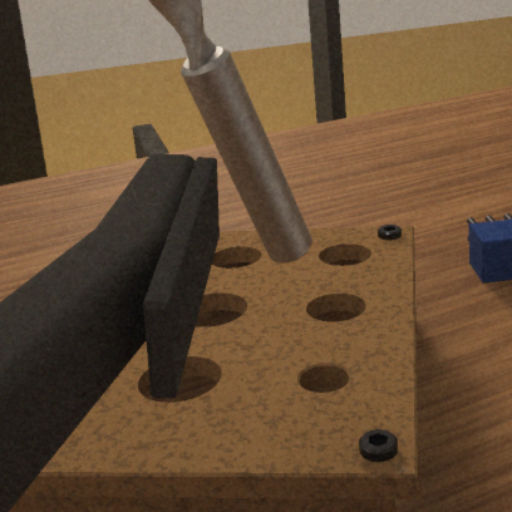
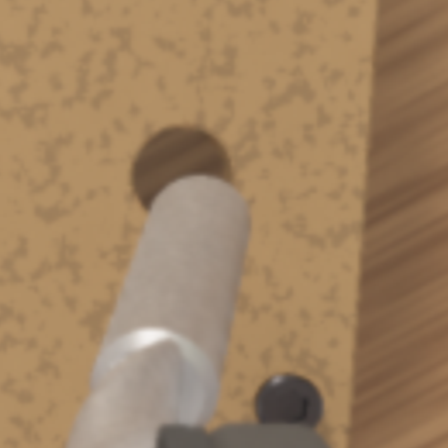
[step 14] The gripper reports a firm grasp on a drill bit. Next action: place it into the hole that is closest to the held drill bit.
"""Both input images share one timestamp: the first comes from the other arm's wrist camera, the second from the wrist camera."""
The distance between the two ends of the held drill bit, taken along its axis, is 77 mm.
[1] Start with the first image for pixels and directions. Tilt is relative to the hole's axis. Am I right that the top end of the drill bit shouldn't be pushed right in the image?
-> No

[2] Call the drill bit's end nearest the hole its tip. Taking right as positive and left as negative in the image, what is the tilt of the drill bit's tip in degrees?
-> 16°

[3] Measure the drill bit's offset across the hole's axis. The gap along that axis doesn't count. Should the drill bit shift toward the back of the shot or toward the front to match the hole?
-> Toward the back

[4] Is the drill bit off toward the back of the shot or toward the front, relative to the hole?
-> Toward the front

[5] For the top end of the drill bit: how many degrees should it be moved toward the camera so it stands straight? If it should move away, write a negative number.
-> -13°

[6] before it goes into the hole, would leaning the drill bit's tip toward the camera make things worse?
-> no

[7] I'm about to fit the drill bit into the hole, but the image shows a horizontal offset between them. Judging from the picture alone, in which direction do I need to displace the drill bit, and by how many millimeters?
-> Right, 3.5 mm.

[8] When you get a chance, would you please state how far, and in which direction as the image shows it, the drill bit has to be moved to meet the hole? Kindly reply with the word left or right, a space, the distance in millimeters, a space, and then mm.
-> right 3.5 mm

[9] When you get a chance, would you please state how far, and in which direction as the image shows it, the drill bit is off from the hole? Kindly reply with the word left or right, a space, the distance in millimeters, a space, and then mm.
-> left 3.5 mm
